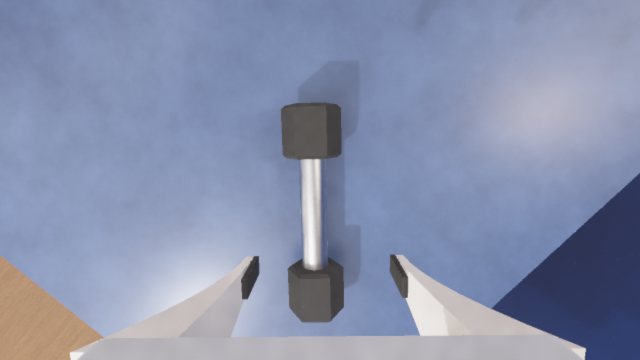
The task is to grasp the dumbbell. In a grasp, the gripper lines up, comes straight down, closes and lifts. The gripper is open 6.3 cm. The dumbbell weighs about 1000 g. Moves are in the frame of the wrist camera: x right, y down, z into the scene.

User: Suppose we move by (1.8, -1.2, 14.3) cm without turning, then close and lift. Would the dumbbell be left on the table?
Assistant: Yes.

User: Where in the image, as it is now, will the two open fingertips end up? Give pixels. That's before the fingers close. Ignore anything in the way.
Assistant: (308, 211) and (375, 210)
